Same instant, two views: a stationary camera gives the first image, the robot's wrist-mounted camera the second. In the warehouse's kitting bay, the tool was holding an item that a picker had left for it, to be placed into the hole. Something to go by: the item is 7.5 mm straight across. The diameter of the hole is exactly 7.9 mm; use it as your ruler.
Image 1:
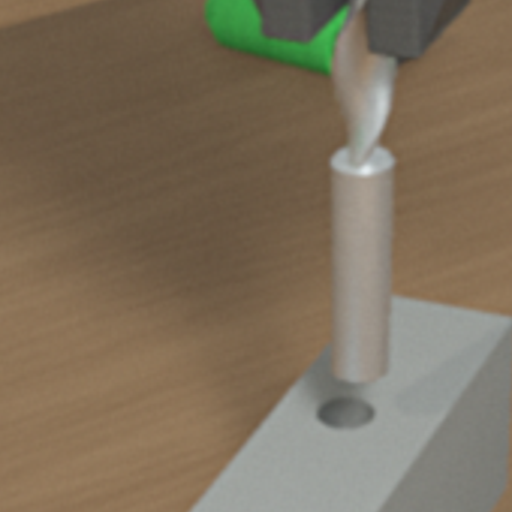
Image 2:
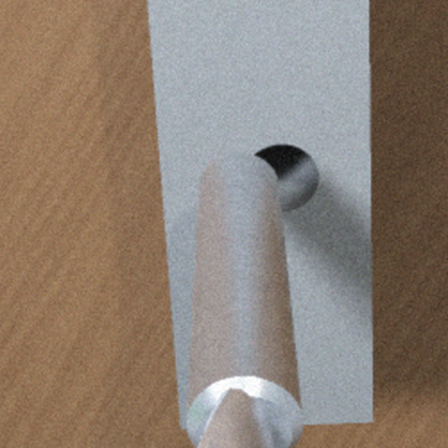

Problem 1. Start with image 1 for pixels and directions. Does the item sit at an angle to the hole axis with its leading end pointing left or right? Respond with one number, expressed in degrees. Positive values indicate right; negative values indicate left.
-0.9
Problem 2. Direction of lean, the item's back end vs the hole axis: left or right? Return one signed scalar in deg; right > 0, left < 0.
0.9
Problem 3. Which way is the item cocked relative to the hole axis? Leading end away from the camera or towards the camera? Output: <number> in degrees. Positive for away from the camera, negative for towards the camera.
-2.0
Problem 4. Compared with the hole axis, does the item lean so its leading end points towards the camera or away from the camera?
towards
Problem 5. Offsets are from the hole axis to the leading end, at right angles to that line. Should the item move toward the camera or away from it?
away
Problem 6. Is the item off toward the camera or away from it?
toward
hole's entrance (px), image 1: [345, 413]
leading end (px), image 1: [360, 373]
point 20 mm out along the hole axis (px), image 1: [344, 280]
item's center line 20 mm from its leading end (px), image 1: [361, 229]
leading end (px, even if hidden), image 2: [238, 184]
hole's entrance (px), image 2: [281, 178]
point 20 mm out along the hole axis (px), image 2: [294, 294]
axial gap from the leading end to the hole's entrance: 10.2 mm
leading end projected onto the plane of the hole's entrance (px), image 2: [237, 135]
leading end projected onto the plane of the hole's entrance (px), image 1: [360, 440]
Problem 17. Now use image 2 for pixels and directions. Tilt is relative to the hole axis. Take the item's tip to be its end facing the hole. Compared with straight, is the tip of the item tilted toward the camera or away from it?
The tip is tilted 2.2° toward the camera.
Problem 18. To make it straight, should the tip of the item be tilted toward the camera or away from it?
The tip should be tilted 2.2° away from the camera.
